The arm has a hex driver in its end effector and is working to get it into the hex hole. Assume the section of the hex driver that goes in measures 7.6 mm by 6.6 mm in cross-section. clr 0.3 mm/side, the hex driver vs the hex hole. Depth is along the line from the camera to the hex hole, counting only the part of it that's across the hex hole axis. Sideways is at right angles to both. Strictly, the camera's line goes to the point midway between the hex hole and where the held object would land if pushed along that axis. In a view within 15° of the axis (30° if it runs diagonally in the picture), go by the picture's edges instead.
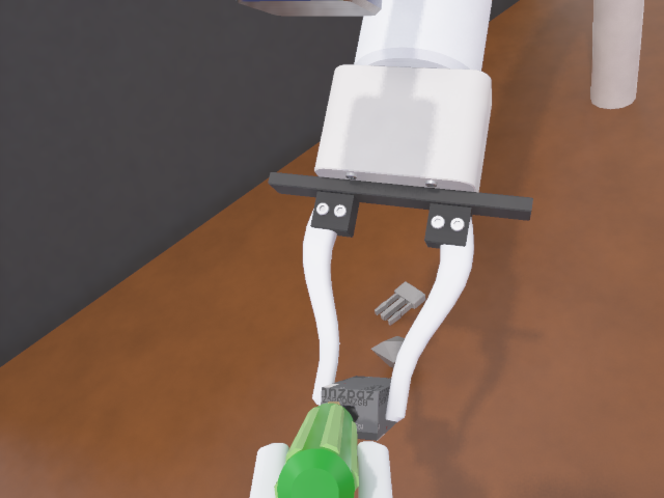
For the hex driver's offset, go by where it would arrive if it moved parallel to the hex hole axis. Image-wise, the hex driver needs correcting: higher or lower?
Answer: Lower

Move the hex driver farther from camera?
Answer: No

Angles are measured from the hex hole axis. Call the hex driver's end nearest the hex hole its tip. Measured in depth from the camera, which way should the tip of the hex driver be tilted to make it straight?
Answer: Toward the camera

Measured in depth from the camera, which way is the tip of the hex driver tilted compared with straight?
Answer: Away from the camera

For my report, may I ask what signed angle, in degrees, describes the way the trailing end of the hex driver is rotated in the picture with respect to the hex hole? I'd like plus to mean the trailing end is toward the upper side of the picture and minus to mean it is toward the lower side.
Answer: -7°

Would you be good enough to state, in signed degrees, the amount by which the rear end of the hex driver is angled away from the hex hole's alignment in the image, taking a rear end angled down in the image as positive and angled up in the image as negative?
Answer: +7°
